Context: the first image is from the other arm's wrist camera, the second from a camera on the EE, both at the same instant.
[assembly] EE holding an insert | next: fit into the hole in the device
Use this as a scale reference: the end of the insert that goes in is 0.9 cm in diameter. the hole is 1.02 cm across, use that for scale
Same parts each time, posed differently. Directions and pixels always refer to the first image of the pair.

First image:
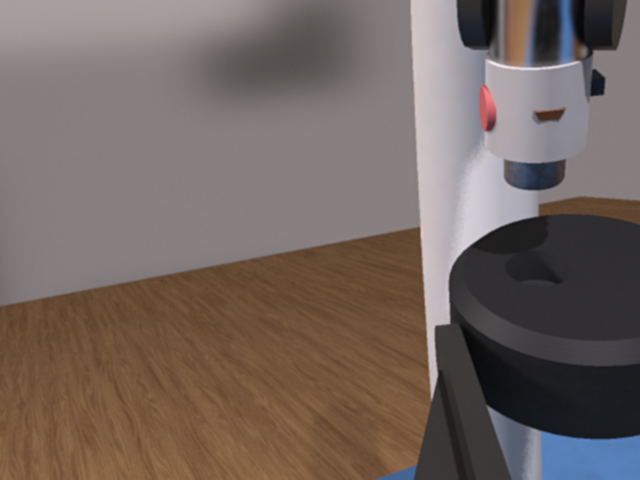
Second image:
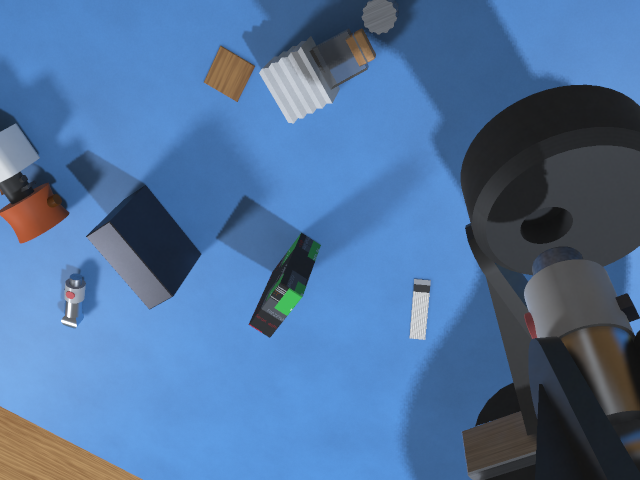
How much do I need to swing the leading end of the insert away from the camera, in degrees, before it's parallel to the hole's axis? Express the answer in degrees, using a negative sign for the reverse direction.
0

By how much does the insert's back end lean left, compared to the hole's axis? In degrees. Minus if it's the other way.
0
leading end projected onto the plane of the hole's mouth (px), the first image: (531, 252)

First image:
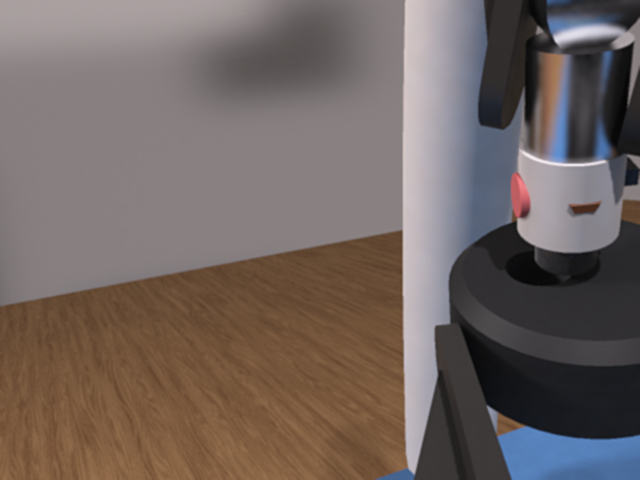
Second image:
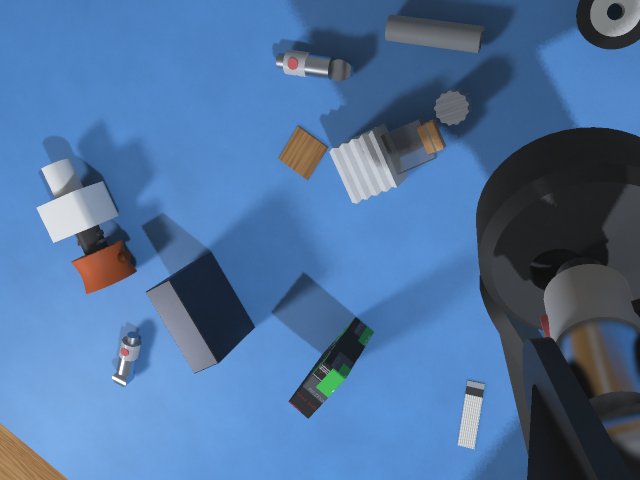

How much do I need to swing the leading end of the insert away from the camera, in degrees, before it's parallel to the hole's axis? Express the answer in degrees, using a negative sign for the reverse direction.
0

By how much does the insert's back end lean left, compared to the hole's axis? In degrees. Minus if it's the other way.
0
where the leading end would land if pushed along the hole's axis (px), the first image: (564, 270)
